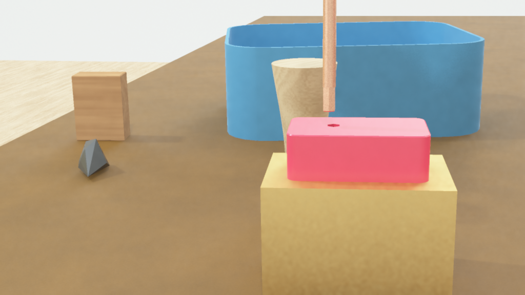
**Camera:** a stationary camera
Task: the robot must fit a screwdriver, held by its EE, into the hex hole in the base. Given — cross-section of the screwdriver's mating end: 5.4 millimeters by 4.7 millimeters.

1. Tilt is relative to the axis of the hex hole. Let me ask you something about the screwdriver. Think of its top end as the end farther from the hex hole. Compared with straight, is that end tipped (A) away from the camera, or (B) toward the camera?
A

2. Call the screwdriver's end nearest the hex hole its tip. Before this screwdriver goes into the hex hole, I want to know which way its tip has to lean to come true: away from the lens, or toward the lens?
Away from the lens

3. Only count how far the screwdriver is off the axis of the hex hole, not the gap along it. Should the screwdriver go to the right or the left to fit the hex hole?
It should go to the right.

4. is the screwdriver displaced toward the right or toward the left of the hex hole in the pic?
toward the left

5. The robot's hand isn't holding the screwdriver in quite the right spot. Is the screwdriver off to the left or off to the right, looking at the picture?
It's off to the left.
